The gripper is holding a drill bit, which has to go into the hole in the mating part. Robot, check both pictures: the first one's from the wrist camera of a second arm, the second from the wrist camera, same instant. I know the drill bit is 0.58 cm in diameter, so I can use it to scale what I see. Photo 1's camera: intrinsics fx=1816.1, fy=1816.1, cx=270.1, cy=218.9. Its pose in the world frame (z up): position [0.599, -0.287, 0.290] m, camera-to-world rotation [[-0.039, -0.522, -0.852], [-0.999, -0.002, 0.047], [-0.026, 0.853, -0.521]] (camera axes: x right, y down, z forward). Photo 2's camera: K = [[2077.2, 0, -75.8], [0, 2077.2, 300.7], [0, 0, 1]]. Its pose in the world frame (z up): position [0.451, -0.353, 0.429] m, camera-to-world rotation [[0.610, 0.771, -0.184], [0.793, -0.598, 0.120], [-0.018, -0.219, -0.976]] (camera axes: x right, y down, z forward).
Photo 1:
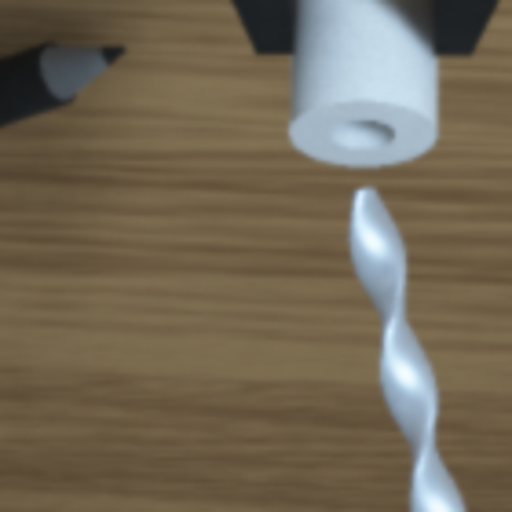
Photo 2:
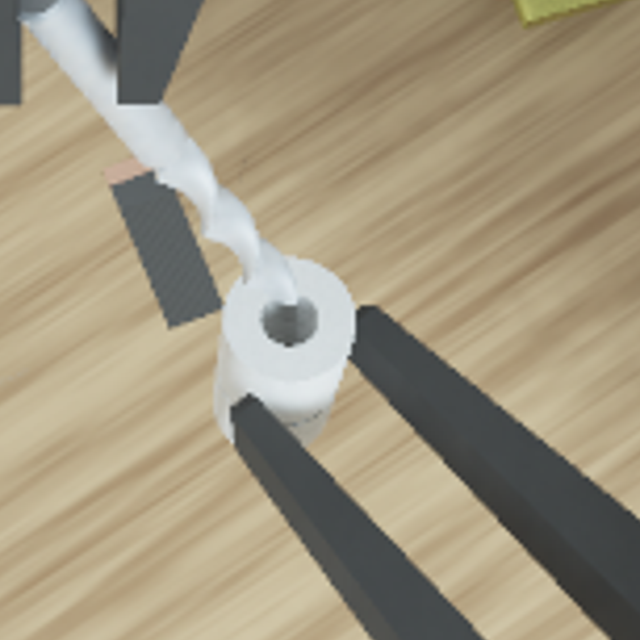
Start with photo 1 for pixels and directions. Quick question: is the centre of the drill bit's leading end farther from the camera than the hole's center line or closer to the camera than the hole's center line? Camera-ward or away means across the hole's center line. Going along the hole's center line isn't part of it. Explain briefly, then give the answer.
Photo 1: leading end at [364, 192], hole at [363, 134]
Photo 2: leading end at [279, 290], hole at [289, 319]
Let g be the gap along the axis, d the offset away from photo 1's camera, and s the offset to the right in photo 1
s ≈ 0.2 mm
In photo 1 it looks 6.3 mm out along the axis: 0.9 g + 0.44 d = 6.3
In photo 2 it looks -1.9 mm across the axis (right is positive): -0.79 d - 0.61 s = -1.9
Solving: g = 5.9 mm, d = 2.3 mm
Answer: Farther

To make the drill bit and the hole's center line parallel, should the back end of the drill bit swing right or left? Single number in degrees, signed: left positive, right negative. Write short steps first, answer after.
Leading end at [364, 192]
30 mm back along its center line: [426, 460]
If it were straight, that would be at [361, 456]
The difference has a component of 66.1 px right
At about 9.48 px/mm, that's 66.1 / 9.48 = 7.0 mm
Its back end leans asin(7.0 / 30) = 13° that way, so its leading end points left
Answer: 13

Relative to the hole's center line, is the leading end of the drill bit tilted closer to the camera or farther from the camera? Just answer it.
Closer
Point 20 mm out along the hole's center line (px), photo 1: [361, 304]
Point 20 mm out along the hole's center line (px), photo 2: [302, 263]
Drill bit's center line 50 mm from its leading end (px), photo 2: [127, 101]
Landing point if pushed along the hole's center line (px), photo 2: [276, 306]
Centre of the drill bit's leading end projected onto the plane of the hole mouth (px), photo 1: [364, 144]
